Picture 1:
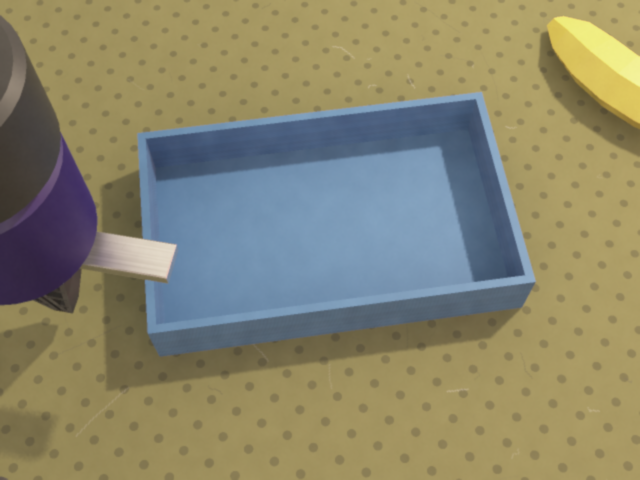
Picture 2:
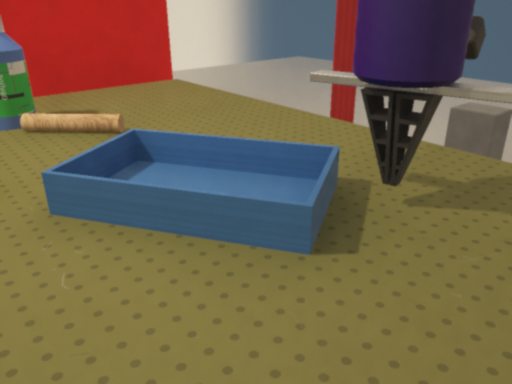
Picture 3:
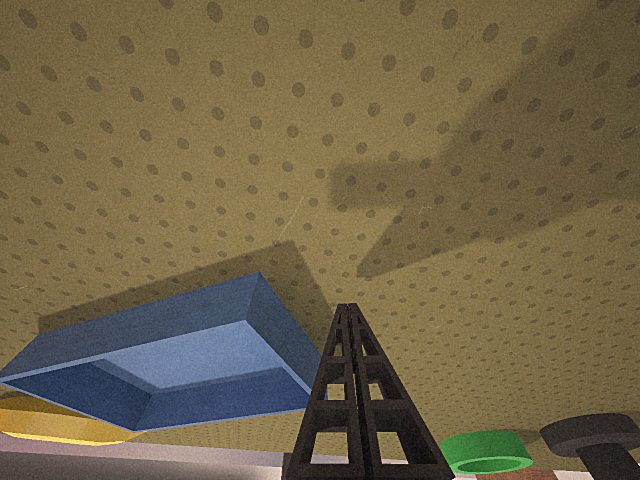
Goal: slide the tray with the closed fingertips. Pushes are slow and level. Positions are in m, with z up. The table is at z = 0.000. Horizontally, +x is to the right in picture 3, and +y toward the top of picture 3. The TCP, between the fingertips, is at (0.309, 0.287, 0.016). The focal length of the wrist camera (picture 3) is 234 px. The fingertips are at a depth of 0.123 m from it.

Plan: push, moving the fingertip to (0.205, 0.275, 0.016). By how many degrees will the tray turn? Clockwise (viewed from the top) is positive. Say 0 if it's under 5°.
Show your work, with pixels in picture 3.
The push goes from (346, 308) to (159, 321).
In picture 3, it goes mostly left.
The center of mass is at (186, 362). Projected to the push's height, it's at (182, 371).
The push's line passes above the center of mass.
Pushing left, above the center of mass, turns it counterclockwise.
Answer: -23
